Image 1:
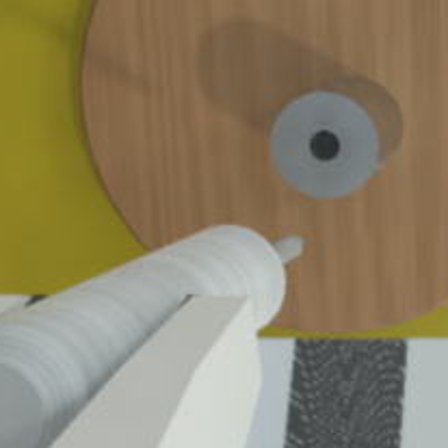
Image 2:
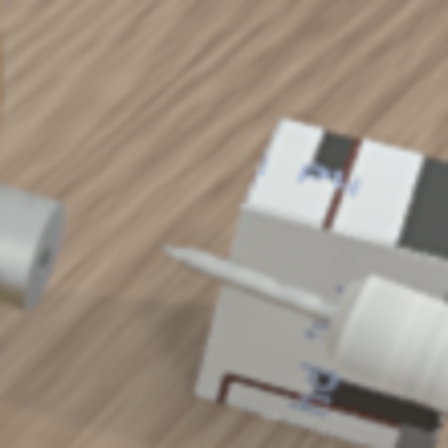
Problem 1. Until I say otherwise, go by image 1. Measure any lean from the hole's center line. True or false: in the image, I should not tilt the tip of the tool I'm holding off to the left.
False
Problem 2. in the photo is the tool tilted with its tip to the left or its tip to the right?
right
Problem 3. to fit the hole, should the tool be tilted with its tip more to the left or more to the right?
left
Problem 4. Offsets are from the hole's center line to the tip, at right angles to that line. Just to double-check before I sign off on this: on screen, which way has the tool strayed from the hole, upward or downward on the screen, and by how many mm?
Downward, 9 mm
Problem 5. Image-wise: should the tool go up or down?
Up
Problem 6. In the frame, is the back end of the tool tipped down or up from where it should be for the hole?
up
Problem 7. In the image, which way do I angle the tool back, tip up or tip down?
Tip up
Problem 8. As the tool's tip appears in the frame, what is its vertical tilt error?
Tip tilted down
